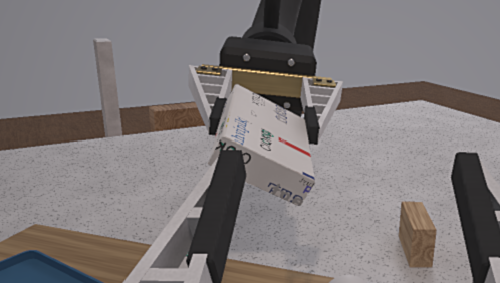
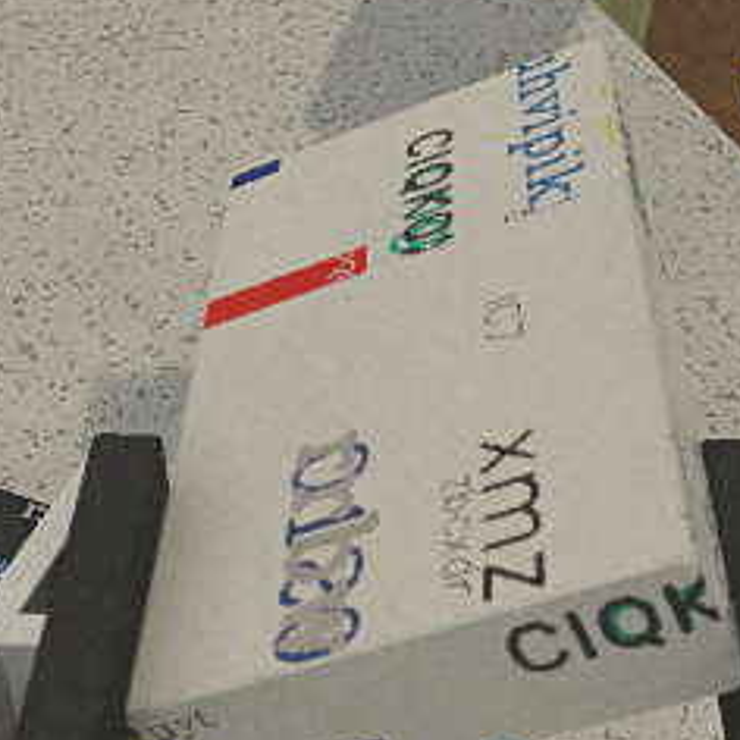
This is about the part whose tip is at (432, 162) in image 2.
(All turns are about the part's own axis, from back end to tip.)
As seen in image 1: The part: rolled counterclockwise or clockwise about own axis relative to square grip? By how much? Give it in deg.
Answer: Clockwise, 23.3 degrees

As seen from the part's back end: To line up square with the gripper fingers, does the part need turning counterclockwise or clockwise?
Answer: Clockwise

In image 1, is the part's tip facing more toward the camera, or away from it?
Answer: Toward

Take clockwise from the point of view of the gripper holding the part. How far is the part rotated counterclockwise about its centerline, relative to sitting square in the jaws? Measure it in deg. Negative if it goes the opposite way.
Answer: 23.3
